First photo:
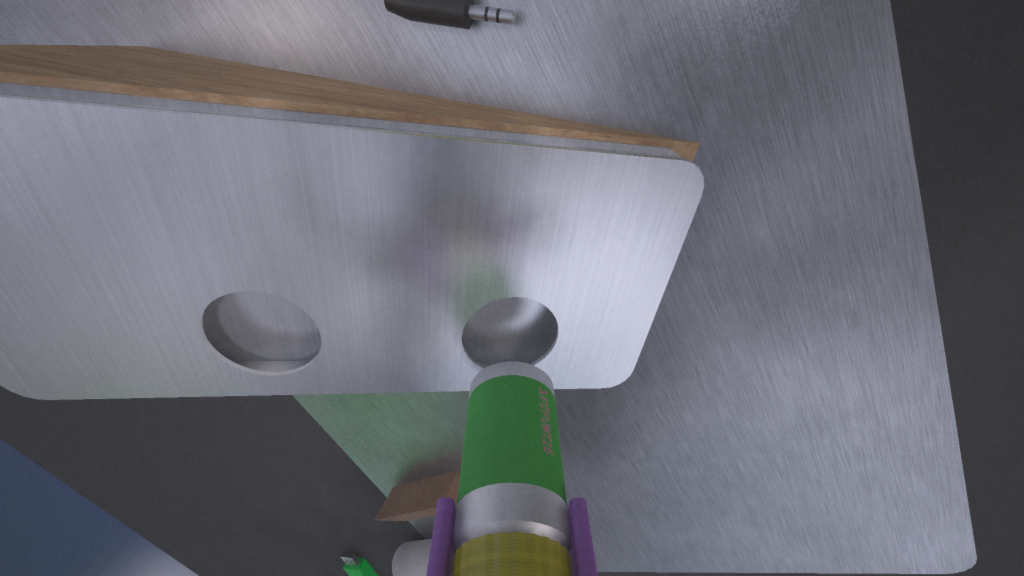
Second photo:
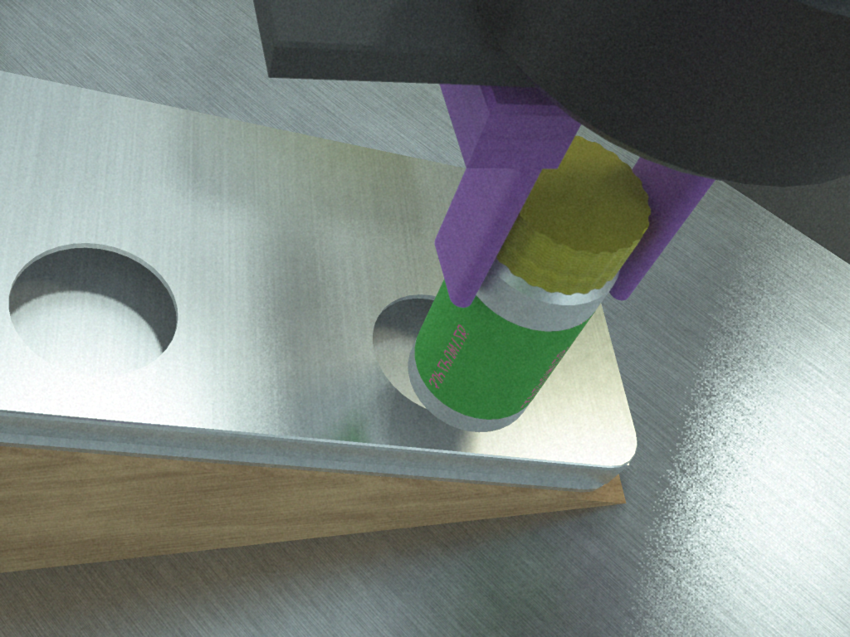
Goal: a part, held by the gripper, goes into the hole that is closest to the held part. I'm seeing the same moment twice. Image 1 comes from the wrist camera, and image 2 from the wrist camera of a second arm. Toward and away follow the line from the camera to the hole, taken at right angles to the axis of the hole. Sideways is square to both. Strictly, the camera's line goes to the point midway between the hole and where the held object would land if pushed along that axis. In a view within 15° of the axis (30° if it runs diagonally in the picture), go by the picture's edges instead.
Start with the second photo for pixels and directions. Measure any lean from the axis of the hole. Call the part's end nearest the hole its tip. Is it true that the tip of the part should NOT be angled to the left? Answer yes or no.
no
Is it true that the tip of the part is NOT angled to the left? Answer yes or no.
yes
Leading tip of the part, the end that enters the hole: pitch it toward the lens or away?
Toward the lens
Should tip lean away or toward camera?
toward
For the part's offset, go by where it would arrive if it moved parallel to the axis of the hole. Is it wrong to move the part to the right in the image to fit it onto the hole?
Yes
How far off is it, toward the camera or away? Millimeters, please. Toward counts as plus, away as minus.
+10.3 mm
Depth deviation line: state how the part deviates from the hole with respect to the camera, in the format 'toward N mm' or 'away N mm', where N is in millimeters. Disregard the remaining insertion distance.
toward 10.3 mm
